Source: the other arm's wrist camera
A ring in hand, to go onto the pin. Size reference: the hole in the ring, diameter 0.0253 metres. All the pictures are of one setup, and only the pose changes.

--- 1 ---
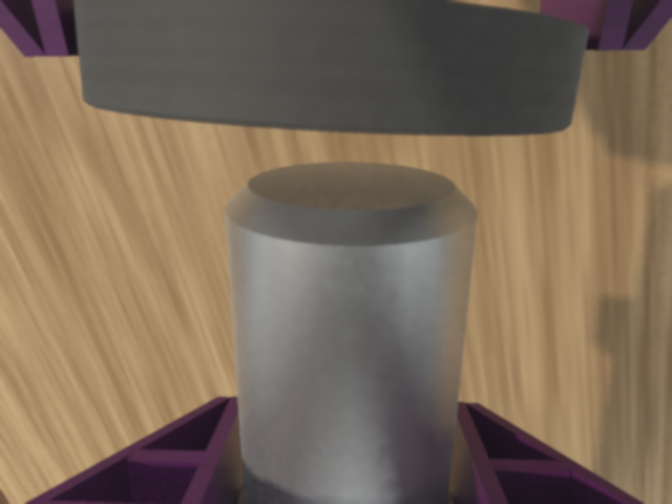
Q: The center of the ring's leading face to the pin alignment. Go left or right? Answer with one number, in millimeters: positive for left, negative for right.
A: -1.9
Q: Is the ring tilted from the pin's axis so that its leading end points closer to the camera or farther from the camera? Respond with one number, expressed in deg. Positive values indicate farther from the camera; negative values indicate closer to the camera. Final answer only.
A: -3
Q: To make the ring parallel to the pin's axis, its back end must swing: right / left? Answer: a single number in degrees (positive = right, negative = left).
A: -3
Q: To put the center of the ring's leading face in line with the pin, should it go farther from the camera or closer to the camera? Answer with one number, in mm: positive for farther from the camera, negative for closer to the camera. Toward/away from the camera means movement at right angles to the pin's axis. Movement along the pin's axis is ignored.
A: -0.1
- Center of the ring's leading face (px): (329, 110)

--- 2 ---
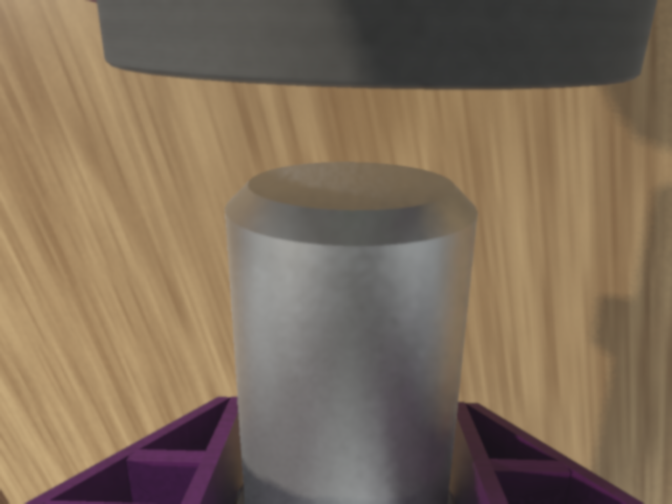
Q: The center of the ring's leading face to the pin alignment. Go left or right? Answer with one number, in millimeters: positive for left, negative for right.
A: +1.1
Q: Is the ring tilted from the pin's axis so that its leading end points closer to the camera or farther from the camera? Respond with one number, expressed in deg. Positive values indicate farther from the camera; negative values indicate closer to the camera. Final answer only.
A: +2
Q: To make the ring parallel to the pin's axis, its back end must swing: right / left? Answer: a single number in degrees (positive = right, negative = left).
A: -1
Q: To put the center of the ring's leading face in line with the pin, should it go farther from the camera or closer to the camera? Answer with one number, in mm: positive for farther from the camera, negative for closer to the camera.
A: +2.2
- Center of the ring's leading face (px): (366, 63)

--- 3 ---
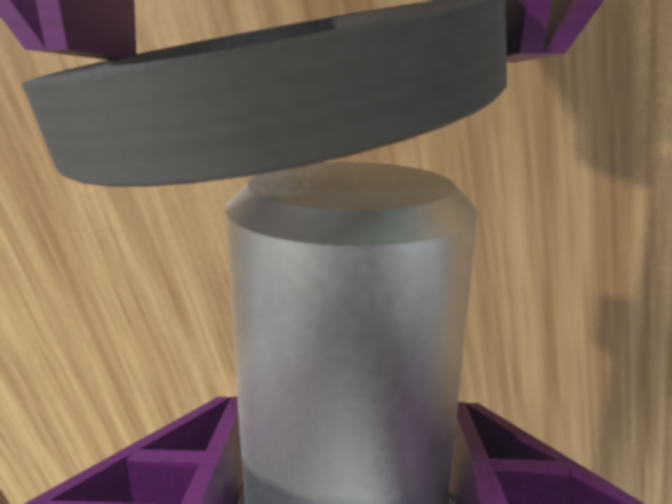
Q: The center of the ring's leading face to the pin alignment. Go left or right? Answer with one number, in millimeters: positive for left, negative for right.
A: -5.8
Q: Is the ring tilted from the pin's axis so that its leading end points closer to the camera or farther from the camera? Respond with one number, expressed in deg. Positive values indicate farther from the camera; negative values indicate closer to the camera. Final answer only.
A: +4
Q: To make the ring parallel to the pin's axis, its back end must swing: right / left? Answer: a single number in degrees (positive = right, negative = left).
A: +10
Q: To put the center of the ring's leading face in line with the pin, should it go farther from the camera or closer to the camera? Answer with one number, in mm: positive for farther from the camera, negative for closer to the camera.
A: -2.4
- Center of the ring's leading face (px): (283, 112)

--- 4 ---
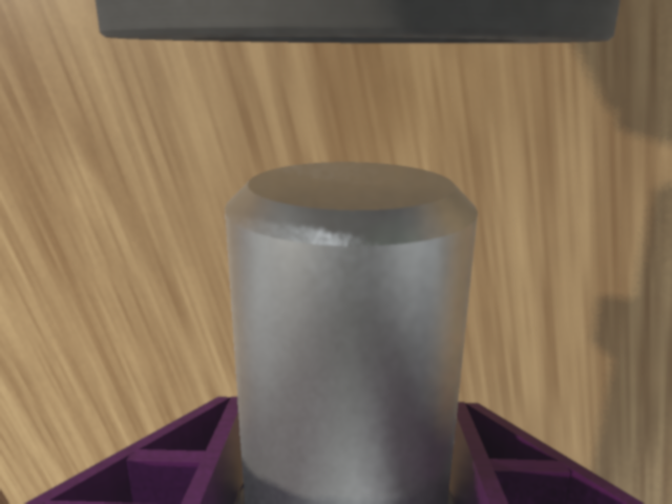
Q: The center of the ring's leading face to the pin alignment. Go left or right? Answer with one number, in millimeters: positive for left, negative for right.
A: 0.0
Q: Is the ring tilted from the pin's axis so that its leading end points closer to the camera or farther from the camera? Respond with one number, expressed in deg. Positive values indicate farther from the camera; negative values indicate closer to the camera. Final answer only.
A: 0
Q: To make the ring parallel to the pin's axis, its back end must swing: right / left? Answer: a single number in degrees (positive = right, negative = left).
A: 0
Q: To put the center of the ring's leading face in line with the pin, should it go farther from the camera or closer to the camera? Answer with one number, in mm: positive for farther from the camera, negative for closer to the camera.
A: 0.0
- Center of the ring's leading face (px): (353, 40)

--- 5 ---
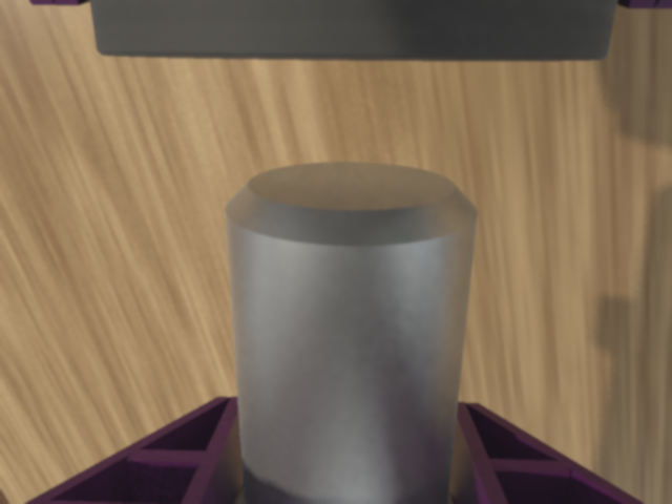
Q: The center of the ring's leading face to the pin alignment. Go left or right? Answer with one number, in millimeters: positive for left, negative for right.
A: -0.3
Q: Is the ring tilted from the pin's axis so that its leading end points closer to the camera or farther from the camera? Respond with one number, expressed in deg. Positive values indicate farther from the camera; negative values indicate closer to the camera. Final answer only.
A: 0
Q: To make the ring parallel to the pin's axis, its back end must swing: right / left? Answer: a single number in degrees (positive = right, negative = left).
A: 0
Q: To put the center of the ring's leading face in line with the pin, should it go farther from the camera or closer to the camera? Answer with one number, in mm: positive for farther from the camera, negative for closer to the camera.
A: +0.2
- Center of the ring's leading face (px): (349, 56)

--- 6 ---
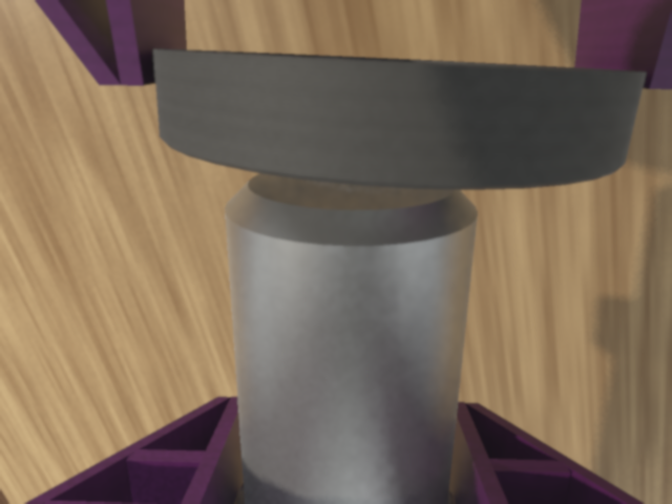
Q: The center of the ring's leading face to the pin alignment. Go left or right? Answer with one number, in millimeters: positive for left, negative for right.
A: +2.9
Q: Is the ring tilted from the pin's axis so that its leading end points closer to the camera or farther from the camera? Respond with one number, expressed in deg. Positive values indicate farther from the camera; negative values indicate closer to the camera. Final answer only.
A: 0
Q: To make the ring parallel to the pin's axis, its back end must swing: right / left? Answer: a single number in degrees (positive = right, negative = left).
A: -2
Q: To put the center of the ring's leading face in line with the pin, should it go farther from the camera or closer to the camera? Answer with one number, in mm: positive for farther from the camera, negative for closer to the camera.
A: -1.3
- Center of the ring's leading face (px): (385, 138)

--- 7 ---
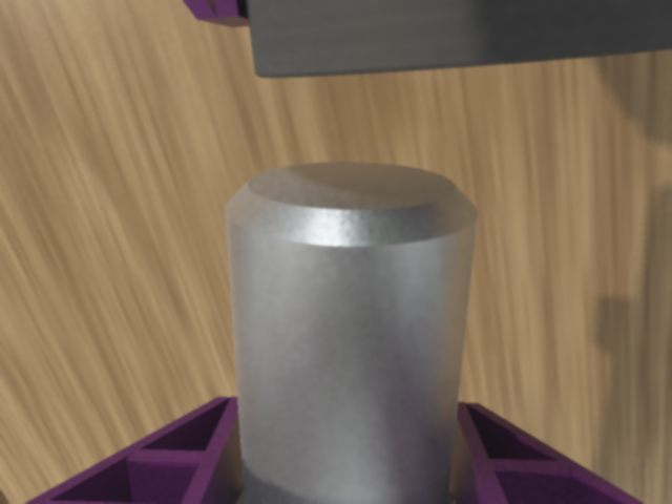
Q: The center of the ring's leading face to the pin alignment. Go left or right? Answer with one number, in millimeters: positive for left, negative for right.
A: +9.6
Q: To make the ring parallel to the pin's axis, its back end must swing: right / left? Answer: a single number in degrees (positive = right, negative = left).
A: +5
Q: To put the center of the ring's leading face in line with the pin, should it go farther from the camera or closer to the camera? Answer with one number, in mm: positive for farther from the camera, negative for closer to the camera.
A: -5.5
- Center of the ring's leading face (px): (468, 59)

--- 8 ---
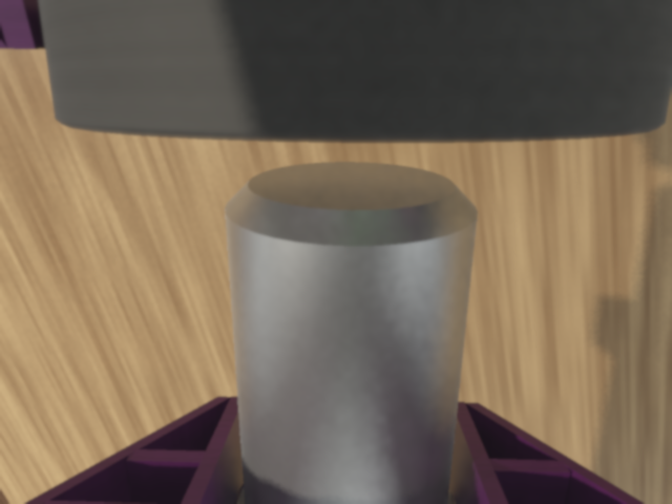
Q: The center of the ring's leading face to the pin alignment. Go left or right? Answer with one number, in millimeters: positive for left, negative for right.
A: +0.2
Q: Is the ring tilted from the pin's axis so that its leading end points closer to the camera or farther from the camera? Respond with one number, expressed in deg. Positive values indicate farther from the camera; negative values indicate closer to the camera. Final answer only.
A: -4
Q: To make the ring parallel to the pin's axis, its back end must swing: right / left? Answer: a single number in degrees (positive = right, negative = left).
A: 0
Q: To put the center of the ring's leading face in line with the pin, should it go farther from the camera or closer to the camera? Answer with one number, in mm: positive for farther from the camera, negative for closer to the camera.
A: +7.5
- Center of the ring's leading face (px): (354, 118)
